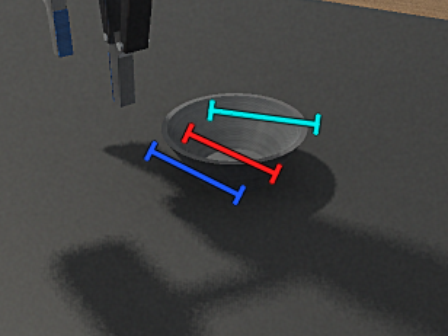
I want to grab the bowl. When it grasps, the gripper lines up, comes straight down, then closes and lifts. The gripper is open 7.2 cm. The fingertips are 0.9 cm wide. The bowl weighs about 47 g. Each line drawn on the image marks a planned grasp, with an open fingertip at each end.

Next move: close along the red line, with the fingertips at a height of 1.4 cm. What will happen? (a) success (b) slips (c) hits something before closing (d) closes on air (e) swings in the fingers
c
